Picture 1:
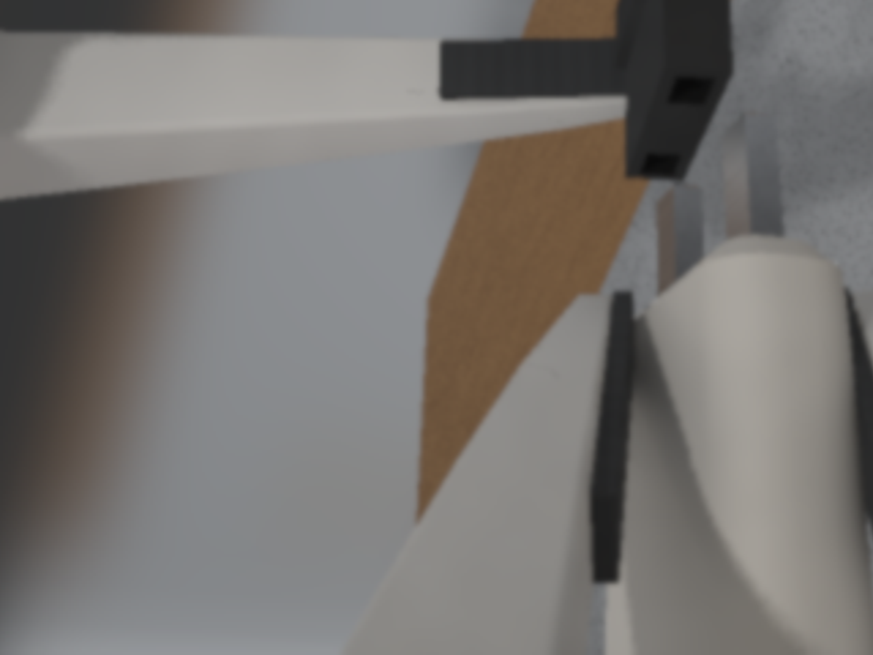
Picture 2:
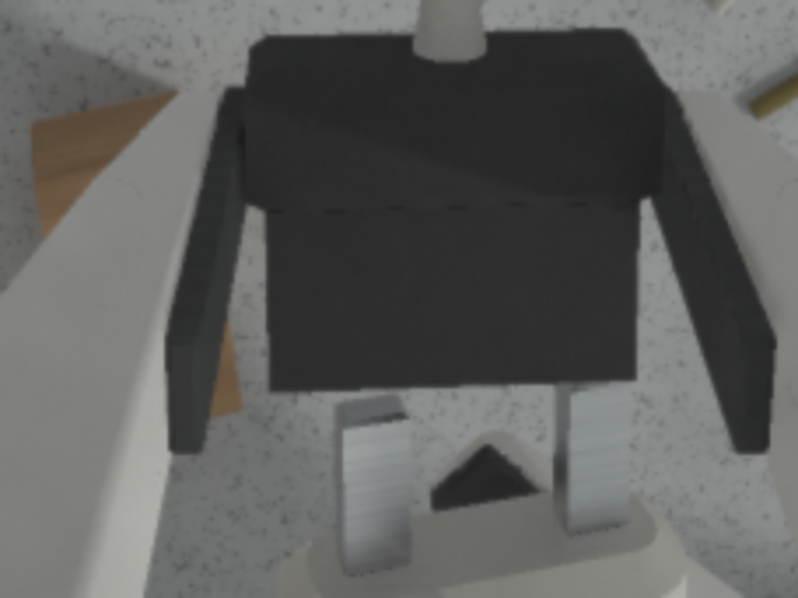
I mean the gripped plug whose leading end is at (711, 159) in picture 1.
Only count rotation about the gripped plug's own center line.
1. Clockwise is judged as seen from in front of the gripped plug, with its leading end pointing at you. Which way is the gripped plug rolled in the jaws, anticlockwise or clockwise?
anticlockwise
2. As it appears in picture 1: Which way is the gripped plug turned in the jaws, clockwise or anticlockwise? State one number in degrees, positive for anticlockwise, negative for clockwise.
-22
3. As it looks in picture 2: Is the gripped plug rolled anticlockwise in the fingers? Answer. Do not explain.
yes
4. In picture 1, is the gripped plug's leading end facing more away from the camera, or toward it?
away
